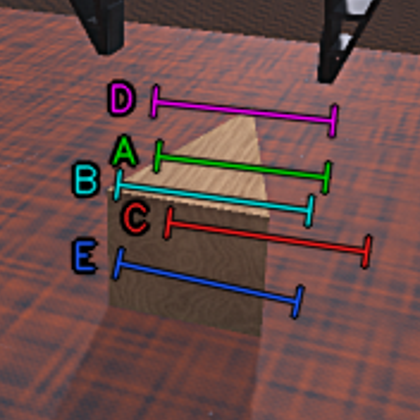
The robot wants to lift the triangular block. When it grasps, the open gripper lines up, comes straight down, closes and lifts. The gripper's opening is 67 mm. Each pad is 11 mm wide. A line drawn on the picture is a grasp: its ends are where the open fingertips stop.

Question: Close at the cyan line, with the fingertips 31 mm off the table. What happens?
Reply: It's held firmly, and lifts cleanly.
